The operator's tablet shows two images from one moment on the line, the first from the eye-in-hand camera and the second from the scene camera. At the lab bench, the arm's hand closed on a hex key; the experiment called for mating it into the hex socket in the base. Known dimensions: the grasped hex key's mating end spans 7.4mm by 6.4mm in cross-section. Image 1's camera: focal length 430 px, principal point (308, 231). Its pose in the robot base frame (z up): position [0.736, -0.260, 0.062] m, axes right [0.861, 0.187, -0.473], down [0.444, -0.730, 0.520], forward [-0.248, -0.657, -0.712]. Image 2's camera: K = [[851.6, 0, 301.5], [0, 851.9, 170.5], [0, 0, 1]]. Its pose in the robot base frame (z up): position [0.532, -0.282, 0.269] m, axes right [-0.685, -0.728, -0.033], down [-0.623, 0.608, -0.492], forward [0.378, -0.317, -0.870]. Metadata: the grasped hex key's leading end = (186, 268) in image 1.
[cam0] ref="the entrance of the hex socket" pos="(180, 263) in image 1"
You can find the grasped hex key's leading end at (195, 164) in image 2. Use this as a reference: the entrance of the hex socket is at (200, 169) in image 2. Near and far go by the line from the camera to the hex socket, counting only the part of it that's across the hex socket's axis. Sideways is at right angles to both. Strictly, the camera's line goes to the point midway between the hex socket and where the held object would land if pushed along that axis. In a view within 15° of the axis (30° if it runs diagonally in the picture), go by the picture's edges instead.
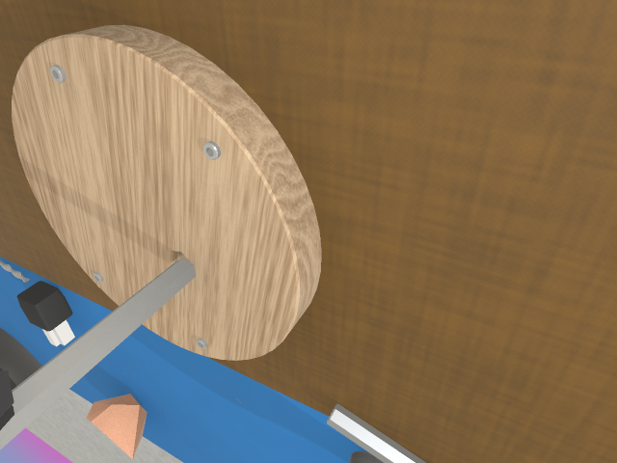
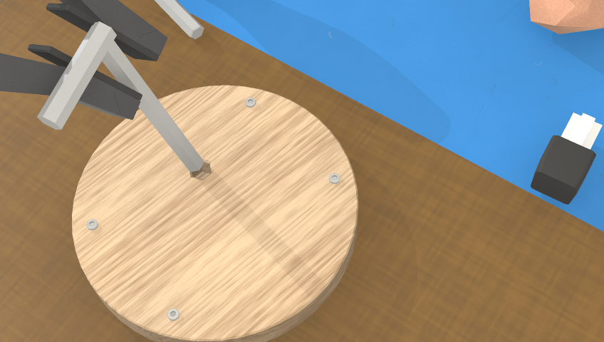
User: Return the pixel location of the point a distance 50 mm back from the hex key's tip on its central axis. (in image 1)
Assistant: (31, 397)
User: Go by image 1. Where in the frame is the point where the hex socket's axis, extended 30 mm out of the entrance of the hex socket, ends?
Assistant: (95, 334)
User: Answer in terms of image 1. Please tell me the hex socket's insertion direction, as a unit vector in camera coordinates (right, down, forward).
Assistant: [0.47, -0.52, 0.71]
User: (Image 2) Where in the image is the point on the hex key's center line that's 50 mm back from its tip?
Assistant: (142, 95)
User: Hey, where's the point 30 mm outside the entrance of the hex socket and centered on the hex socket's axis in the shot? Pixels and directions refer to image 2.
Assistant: (189, 125)
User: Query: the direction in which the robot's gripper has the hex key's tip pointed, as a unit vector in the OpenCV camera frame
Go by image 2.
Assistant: [0.23, 0.43, 0.87]
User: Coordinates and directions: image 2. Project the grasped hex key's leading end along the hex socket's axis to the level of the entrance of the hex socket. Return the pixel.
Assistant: (195, 165)
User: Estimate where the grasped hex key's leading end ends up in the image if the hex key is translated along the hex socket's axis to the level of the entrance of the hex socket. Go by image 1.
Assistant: (188, 266)
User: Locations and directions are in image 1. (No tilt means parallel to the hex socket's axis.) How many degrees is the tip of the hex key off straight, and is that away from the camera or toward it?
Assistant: 11.7°, away from the camera
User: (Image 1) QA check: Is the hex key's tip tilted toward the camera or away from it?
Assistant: The tip is tilted 11.7° away from the camera.
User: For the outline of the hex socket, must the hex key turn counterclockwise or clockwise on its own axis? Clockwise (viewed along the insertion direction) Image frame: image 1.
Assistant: clockwise
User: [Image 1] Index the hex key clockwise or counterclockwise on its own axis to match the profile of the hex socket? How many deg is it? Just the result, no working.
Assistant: clockwise, 22.1°
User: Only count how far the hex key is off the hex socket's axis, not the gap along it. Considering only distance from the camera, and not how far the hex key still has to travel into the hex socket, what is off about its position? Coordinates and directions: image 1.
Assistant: It is too close to the camera
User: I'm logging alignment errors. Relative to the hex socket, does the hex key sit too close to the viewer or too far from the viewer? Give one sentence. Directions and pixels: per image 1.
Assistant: It sits too close to the viewer.
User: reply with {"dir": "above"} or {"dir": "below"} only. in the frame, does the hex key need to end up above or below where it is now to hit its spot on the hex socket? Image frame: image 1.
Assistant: {"dir": "above"}
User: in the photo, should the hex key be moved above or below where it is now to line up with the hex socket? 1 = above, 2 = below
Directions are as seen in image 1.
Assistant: 1
